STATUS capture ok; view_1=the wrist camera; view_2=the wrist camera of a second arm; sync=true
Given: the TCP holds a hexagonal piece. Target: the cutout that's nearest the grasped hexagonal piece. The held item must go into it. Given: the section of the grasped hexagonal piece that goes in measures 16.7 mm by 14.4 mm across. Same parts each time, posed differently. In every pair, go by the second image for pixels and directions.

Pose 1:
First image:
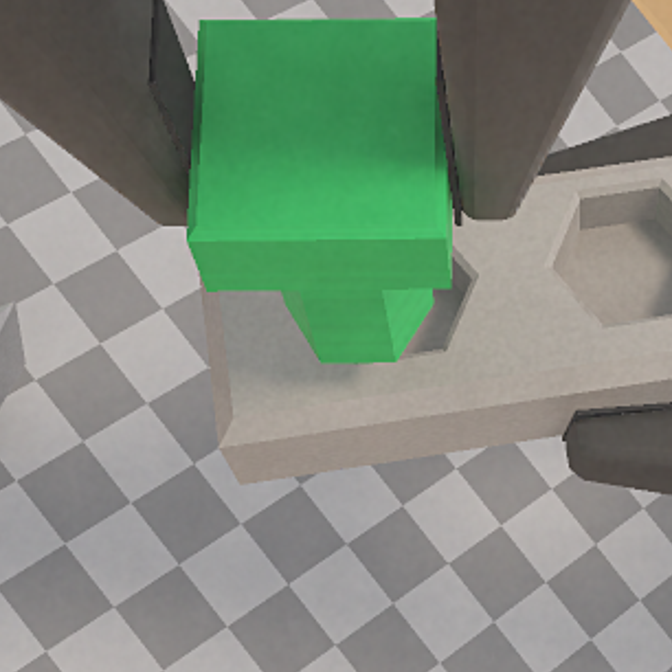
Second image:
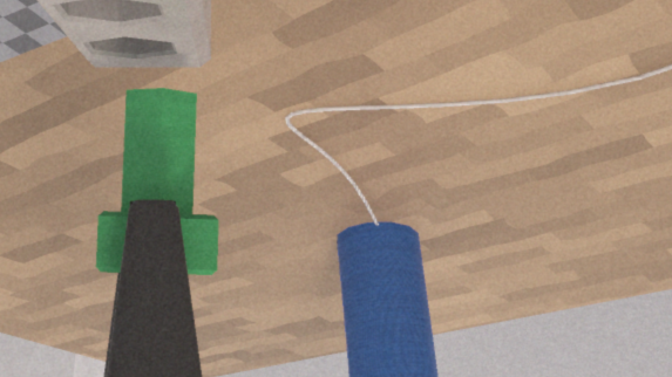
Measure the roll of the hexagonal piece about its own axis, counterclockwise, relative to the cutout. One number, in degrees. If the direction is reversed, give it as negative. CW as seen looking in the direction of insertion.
-8
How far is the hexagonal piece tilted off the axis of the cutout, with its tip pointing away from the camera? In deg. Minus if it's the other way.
1
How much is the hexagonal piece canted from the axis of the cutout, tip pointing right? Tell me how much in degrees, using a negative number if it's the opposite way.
2
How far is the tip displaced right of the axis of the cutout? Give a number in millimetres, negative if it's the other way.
6.2

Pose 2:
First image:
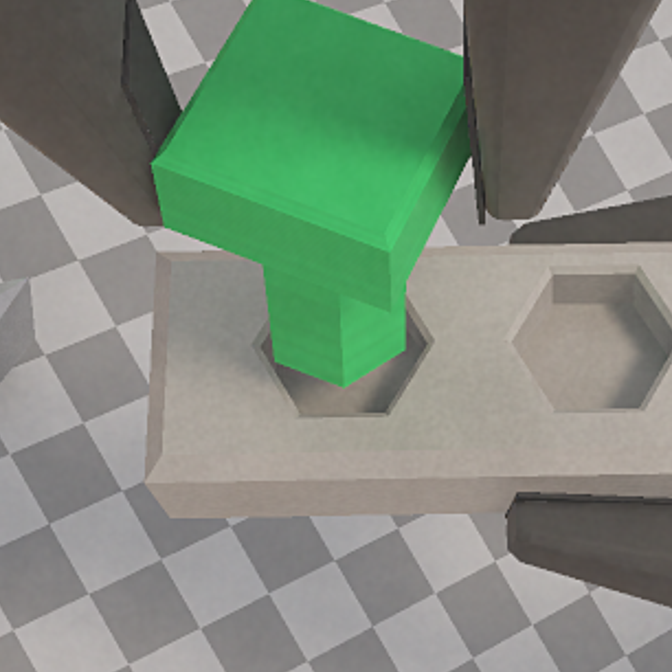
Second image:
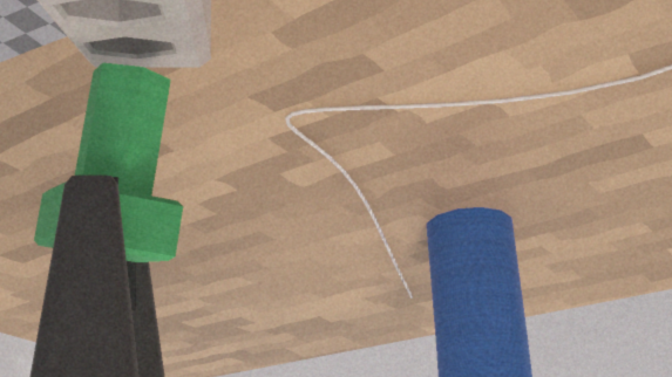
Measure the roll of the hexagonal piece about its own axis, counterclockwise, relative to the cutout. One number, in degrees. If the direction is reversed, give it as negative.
-22
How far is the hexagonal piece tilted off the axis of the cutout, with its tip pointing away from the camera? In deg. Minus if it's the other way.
4
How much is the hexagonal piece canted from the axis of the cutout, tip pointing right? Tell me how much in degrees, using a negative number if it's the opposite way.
9
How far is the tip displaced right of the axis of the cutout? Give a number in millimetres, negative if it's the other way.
0.1

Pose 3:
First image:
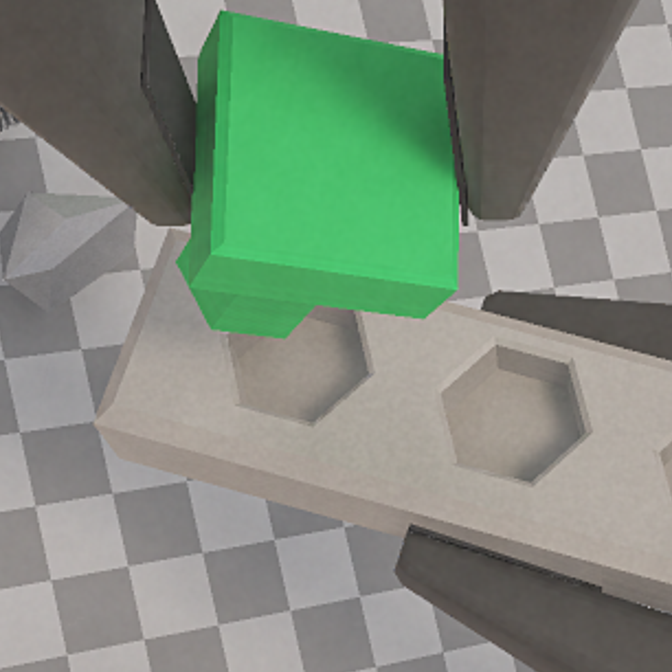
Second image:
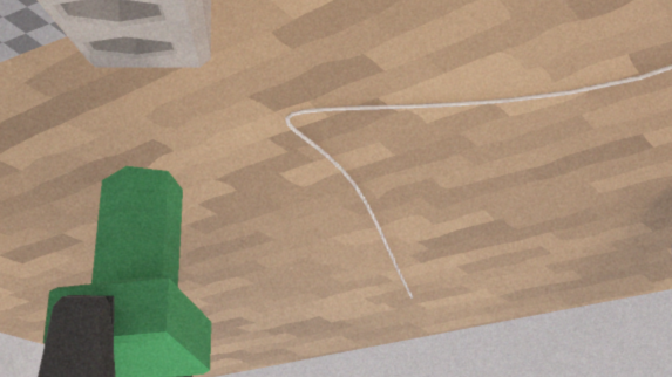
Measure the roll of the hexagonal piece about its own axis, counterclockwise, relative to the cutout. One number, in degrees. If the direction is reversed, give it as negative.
17
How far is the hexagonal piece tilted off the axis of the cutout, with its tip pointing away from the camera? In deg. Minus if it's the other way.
24
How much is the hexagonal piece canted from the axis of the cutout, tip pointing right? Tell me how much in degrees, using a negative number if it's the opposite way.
4
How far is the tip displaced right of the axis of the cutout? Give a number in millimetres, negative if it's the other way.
2.5

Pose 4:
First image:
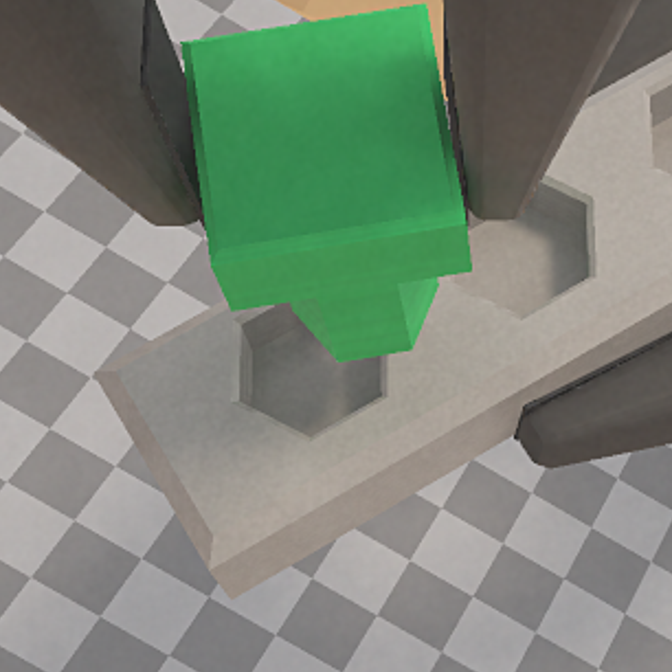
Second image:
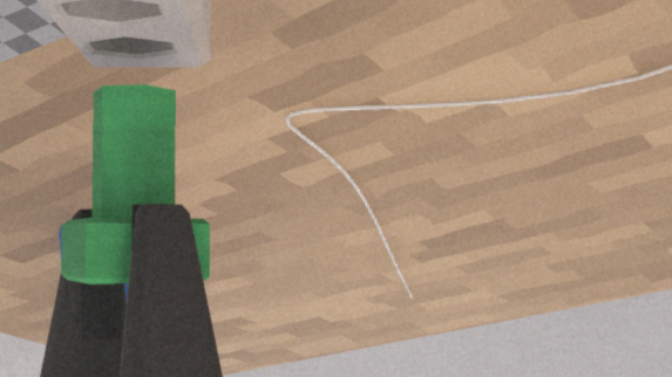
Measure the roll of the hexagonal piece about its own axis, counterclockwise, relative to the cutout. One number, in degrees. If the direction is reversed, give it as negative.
-22
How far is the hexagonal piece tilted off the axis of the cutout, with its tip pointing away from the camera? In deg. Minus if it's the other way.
0
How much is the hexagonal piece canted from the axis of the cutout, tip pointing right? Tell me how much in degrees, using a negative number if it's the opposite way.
0
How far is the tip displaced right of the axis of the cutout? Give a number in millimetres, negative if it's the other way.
0.7

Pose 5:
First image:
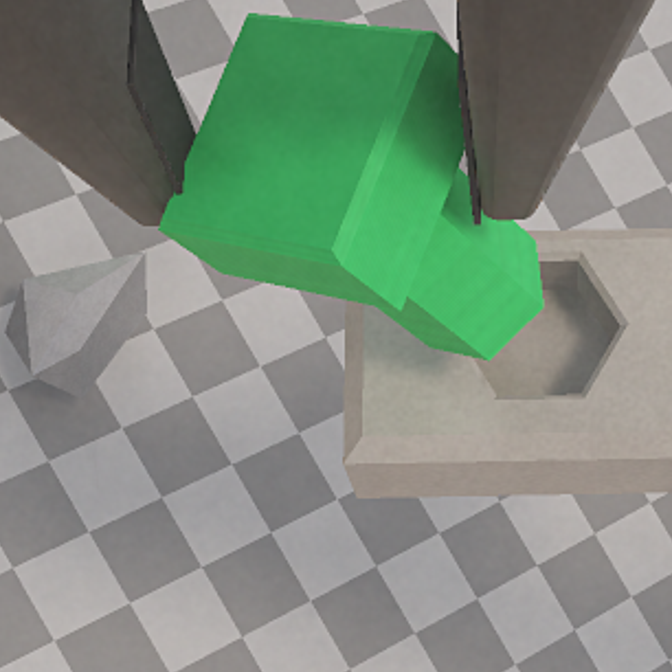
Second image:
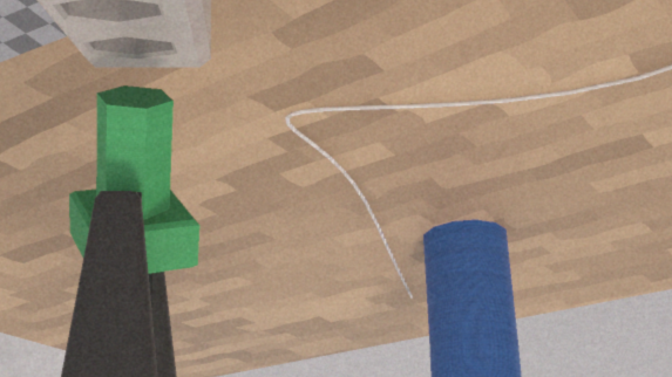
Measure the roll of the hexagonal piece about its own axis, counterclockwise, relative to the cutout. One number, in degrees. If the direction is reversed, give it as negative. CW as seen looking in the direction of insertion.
-23
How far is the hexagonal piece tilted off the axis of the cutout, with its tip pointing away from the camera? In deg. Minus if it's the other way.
-27
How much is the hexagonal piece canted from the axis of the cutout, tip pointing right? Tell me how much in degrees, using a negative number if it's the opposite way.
1
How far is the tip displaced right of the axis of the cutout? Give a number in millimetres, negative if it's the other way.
0.8
